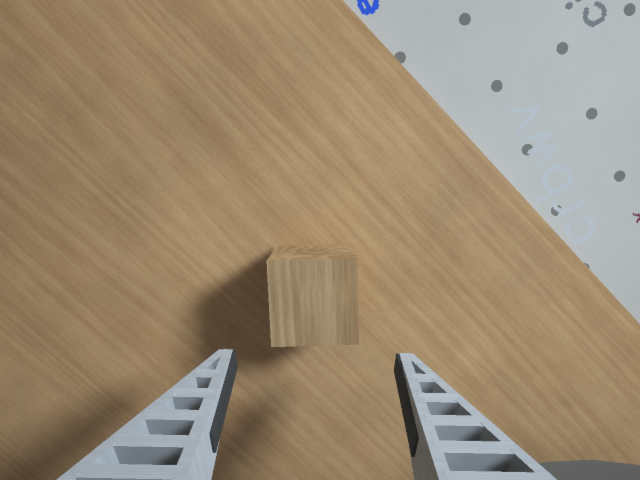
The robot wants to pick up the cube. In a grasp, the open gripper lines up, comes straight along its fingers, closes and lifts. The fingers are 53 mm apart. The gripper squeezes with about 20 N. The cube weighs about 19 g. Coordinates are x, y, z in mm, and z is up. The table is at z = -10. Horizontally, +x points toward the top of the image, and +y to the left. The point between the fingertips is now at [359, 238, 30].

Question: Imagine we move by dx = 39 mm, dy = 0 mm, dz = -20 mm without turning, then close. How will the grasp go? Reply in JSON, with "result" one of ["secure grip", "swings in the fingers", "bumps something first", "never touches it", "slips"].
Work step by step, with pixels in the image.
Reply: Open fingertips: [244, 235] and [386, 238]
Their height above the table: 20 mm
Way in: clear.
The fingers overlap it by 14 mm from their tips.
Width at the pads: 31 mm
Once gripped, the pads press on it head-on.
Weight: about 19 g
Center of mass: [314, 290]
The pads can hold that.
Answer: {"result": "secure grip"}

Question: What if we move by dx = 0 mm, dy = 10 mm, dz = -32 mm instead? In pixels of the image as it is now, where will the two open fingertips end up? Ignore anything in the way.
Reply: [230, 323] and [356, 326]

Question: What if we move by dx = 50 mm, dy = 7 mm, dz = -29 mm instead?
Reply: [231, 205] and [367, 208]

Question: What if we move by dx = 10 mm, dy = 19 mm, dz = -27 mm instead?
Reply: [202, 305] and [335, 308]
